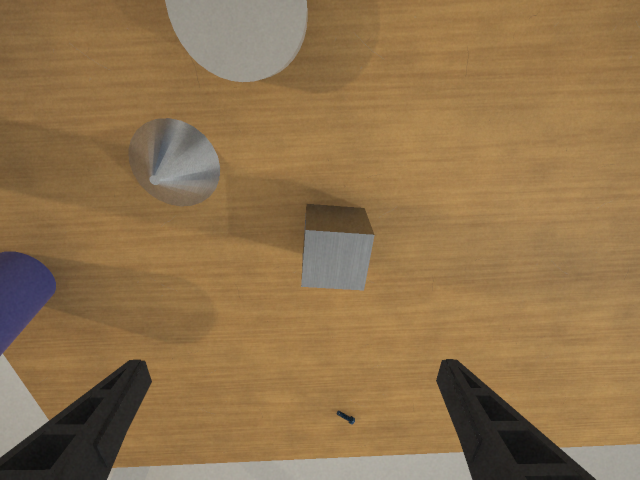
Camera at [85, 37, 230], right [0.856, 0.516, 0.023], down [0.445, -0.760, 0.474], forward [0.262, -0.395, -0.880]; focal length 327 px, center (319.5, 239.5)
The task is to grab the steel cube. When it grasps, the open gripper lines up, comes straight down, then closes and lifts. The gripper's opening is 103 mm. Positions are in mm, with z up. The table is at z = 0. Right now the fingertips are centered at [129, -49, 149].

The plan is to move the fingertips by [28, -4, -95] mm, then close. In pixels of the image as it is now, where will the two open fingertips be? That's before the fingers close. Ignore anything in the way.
[255, 265] and [416, 267]

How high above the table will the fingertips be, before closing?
54 mm

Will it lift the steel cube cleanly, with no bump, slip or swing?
No.
